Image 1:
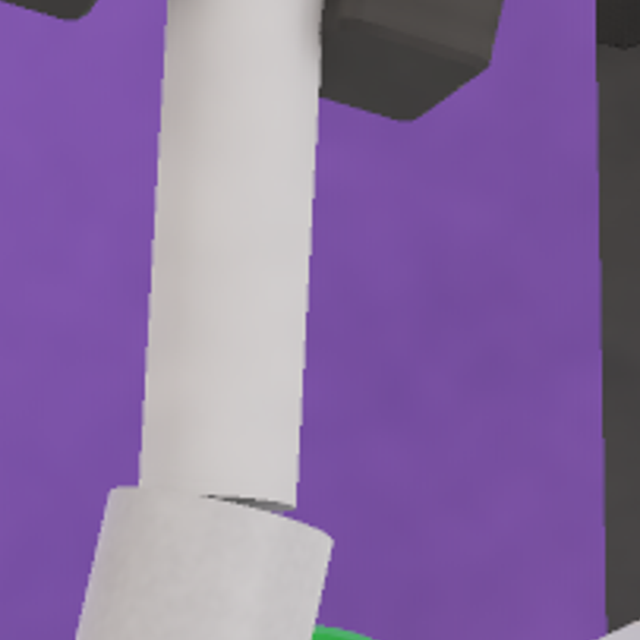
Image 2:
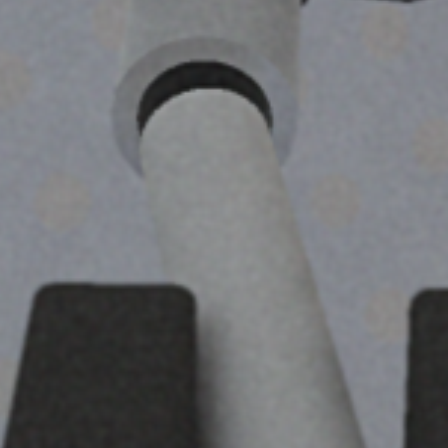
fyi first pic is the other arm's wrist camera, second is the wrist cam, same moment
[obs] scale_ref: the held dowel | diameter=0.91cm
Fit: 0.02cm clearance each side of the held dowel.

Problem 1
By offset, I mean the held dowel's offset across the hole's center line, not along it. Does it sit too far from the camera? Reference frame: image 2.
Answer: Yes.

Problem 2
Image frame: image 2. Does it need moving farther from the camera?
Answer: No.

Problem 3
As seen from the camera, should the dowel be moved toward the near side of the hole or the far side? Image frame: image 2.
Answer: near

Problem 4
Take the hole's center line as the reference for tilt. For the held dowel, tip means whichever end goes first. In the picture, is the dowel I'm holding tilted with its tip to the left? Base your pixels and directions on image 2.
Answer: Yes
